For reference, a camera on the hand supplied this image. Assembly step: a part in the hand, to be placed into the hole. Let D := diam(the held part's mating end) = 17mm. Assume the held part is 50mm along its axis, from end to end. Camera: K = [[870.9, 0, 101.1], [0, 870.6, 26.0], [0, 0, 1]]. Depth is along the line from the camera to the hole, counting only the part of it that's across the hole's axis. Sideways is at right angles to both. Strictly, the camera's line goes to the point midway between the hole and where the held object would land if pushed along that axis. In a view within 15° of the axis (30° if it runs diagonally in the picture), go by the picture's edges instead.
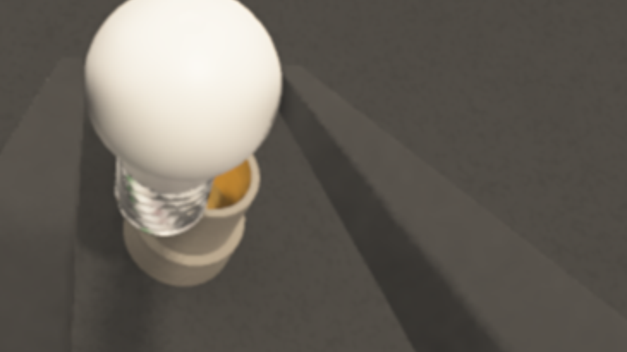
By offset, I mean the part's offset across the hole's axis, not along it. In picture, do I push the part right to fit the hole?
Yes

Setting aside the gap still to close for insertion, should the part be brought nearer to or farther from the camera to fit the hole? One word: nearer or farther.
farther

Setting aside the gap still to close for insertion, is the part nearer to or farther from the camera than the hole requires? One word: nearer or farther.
nearer

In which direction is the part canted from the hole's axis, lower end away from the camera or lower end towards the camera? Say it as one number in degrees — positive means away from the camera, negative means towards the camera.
3

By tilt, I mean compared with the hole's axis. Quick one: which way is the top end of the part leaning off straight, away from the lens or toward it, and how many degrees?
Toward the lens, 3°

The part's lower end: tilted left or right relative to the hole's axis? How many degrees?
6° right
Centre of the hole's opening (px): (208,169)
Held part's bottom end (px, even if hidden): (161,194)
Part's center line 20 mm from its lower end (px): (171,136)
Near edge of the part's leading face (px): (144,230)
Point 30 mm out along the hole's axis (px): (250,82)
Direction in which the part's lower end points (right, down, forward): [-0.03, 0.62, 0.79]
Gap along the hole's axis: 9 mm
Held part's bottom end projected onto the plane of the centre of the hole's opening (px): (151,218)
